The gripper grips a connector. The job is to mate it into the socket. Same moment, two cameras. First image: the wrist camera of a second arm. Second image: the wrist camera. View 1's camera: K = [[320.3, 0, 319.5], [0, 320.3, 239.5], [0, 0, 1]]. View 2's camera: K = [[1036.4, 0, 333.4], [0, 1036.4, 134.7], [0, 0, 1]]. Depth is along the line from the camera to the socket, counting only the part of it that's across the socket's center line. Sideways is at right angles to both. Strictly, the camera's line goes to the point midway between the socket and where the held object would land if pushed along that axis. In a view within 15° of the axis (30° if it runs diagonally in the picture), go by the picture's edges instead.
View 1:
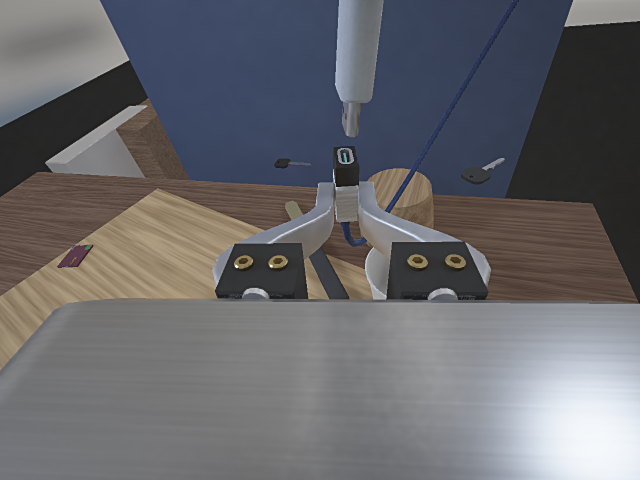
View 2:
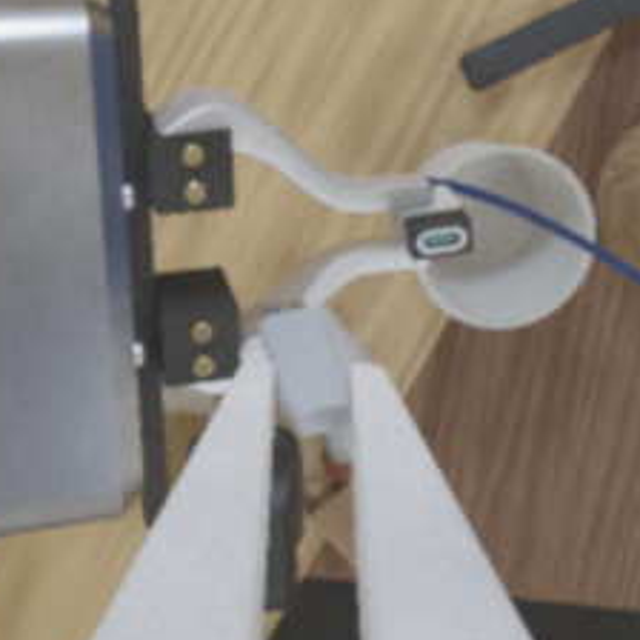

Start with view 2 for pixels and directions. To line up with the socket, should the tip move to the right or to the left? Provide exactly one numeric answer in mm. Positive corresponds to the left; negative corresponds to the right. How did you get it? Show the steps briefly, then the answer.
Tip at (284, 306), socket at (442, 240)
Gap along the axis ≈ 28.1 mm
Pushed straight in, it lands at (273, 253)
Its miss has a component of 160.0 px to the left
Scale that way ≈ 4.59 px/mm
Offset = 160.0 / 4.59 = 34.9 mm
Answer: -34.9
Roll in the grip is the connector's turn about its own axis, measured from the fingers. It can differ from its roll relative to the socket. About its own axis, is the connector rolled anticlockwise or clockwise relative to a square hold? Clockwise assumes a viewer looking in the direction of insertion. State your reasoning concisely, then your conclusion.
Across its tip, its midline runs from (263, 311) to (305, 302)
Square in the fingers, that would run from (262, 308) to (305, 305)
So it's rolled about 9° anticlockwise
Answer: anticlockwise
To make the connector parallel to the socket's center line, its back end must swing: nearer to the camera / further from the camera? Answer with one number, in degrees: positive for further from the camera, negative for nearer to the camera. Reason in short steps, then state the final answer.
Tip at (284, 306)
30 mm back along its center line: (314, 392)
If it were straight, that would be at (300, 382)
The difference has a component of 15.0 px further from the camera
At about 5.53 px/mm, that's 15.0 / 5.53 = 2.7 mm
Its back end leans asin(2.7 / 30) = 5° that way, so its tip points nearer to the camera
Answer: -5
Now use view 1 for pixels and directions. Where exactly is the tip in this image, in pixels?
(349, 129)
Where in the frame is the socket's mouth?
(345, 155)
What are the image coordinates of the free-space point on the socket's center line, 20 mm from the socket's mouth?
(345, 97)
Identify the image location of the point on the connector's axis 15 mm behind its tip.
(356, 45)
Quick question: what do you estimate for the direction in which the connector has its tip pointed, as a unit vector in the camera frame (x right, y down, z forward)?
[-0.02, 0.75, 0.66]
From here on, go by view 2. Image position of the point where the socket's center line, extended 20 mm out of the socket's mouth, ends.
(465, 275)
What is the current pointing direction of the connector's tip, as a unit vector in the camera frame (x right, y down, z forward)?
[-0.21, -0.31, 0.93]
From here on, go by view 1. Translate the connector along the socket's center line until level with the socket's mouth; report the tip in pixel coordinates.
(348, 228)
